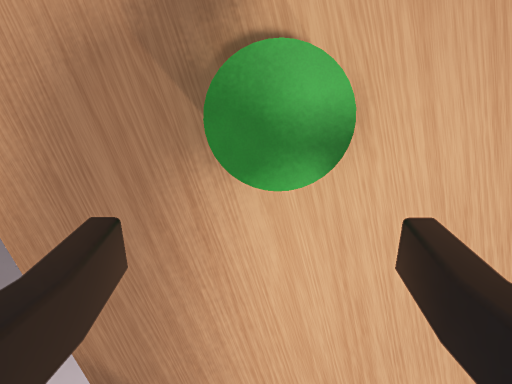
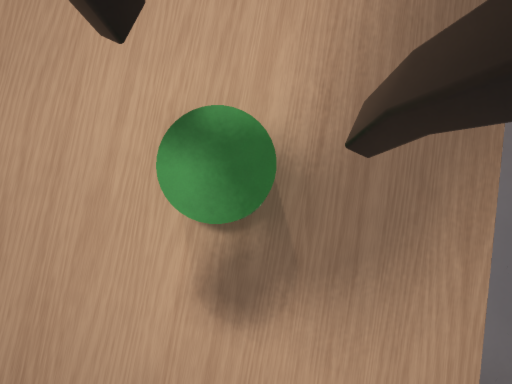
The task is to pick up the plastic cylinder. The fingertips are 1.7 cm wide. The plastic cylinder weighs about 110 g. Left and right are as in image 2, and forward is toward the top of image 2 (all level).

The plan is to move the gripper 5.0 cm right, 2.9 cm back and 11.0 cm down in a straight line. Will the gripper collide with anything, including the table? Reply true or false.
true
